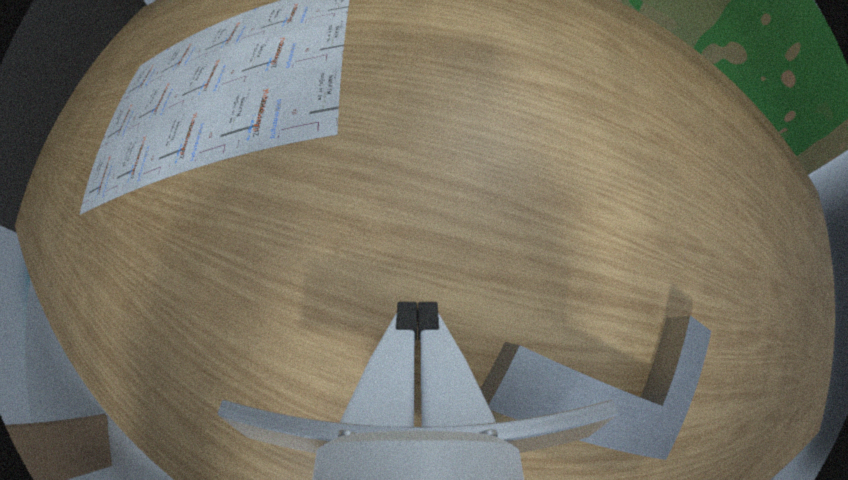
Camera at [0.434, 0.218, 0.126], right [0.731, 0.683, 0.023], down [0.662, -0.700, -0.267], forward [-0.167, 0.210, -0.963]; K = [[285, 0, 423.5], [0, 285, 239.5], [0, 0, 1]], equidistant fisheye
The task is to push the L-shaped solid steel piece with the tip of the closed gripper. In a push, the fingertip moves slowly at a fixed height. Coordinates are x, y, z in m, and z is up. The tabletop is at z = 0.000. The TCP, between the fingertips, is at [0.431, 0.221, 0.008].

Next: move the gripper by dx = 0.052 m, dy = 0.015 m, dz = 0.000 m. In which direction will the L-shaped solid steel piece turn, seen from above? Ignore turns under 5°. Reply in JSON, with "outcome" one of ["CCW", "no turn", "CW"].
{"outcome": "no turn"}

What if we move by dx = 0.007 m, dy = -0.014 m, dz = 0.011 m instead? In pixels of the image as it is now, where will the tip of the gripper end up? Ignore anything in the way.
[405, 345]
